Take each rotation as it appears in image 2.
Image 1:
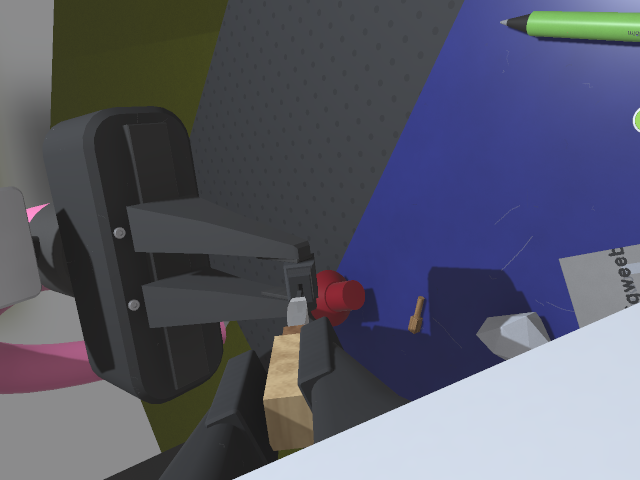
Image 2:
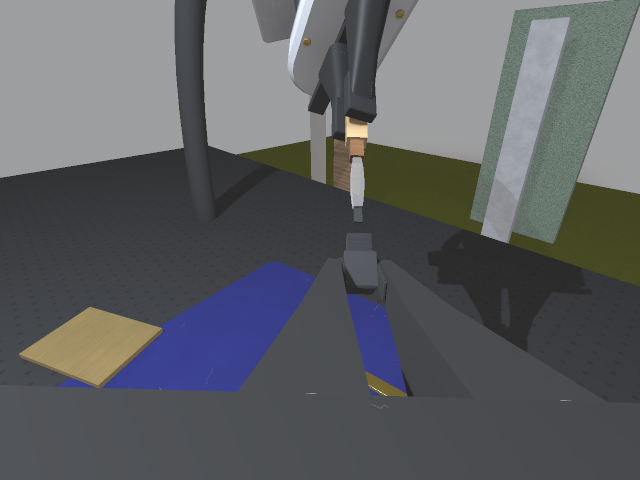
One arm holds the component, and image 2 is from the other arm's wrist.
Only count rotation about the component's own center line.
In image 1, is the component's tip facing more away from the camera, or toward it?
away
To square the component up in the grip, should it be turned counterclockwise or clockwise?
clockwise
